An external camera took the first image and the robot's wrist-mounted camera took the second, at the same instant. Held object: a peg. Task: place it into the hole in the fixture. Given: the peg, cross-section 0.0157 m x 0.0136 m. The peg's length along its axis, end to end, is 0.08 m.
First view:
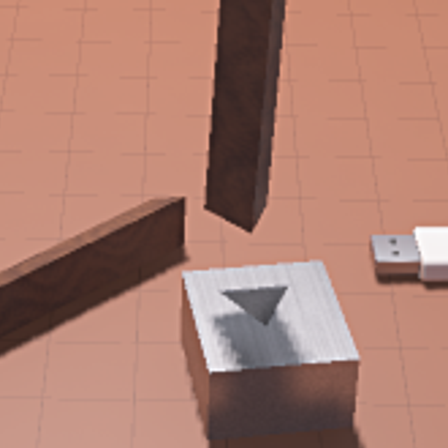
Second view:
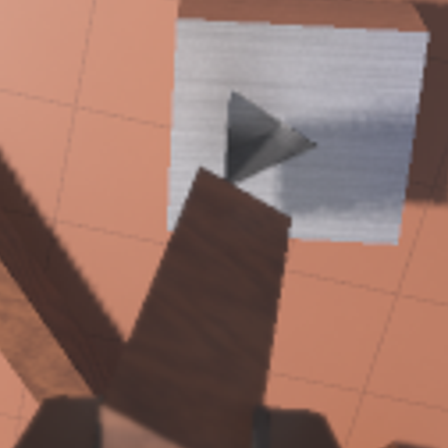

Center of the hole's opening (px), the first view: x=258, y=300
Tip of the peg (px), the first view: x=240, y=215
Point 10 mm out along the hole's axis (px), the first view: x=259, y=266
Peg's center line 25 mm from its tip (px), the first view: x=249, y=119
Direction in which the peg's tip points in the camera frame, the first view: [-0.07, 0.90, 0.44]
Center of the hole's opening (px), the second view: x=257, y=142
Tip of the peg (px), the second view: x=231, y=217
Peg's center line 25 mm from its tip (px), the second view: x=214, y=275
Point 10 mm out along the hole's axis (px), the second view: x=258, y=163
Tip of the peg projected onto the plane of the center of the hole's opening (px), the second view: x=230, y=166
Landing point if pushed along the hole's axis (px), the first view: x=237, y=292
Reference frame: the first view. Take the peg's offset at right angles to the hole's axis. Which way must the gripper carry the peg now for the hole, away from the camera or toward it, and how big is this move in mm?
Toward the camera, 3 mm.
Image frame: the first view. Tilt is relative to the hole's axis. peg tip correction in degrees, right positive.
2
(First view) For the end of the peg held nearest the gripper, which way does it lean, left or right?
right
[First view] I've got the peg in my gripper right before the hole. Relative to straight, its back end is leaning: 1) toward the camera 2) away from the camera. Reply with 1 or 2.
2
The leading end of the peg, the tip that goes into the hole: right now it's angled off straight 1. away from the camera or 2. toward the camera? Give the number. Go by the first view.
2
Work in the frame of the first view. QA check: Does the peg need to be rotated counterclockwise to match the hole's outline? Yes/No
No
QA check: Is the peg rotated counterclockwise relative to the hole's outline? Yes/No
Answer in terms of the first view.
Yes
